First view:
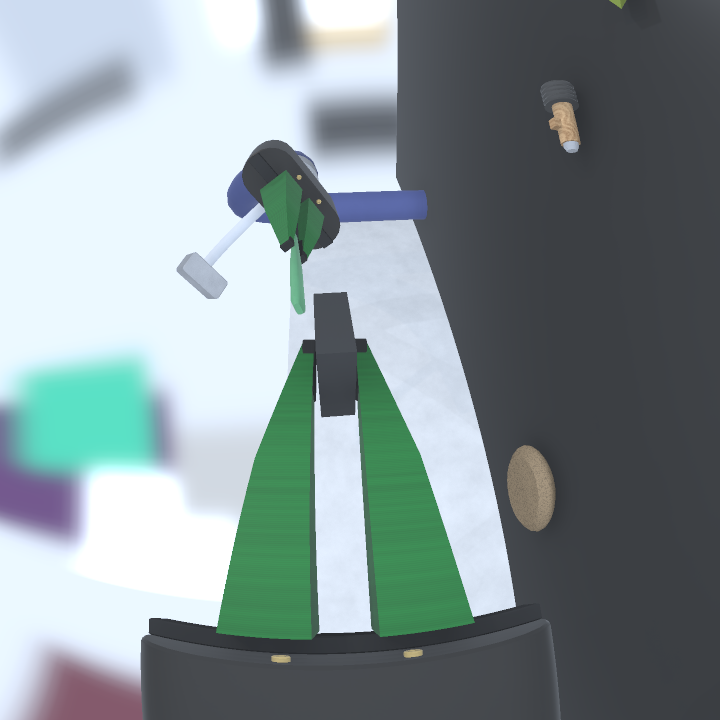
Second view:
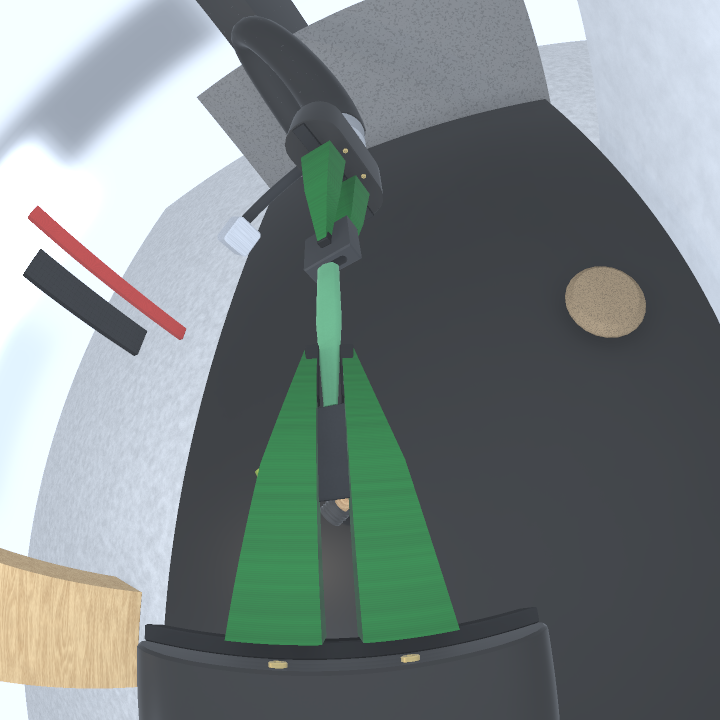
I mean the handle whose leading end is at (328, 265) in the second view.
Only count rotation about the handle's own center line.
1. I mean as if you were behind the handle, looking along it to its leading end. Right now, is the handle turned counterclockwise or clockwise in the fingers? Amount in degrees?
17° counterclockwise

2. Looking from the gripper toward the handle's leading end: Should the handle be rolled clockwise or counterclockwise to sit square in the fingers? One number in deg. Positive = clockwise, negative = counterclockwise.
17

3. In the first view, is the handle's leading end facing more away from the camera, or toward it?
toward

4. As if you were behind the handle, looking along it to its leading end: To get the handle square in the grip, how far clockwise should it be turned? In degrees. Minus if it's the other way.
17
